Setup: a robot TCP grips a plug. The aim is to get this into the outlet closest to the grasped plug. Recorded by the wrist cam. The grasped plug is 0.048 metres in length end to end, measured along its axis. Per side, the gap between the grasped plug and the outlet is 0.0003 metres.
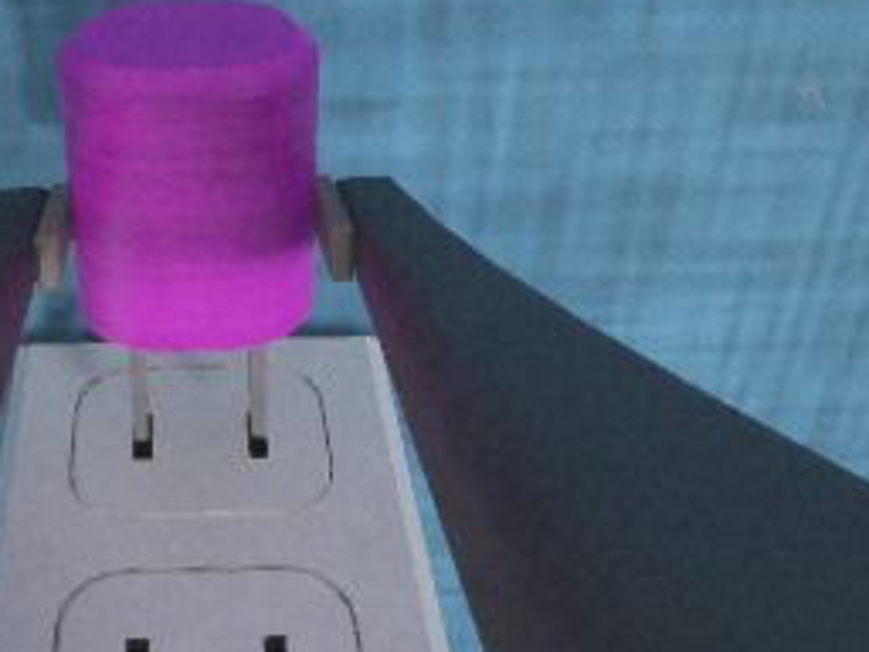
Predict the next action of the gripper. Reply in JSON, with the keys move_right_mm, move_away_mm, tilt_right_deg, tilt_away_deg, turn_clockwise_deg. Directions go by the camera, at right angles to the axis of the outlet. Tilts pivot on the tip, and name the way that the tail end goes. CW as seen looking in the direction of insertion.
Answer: {"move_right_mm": 0.0, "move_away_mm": 0.0, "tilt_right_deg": 0, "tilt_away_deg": 0, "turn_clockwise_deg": 0}
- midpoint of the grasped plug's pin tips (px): (199, 419)
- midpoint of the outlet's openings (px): (199, 435)
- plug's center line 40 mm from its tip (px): (189, 104)
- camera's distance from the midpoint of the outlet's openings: 14.2 cm
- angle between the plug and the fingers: 73°
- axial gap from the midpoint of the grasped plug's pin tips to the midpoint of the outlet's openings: 2.5 mm
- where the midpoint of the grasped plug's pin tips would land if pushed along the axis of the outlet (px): (199, 435)
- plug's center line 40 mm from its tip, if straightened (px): (191, 104)
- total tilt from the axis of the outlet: 0°
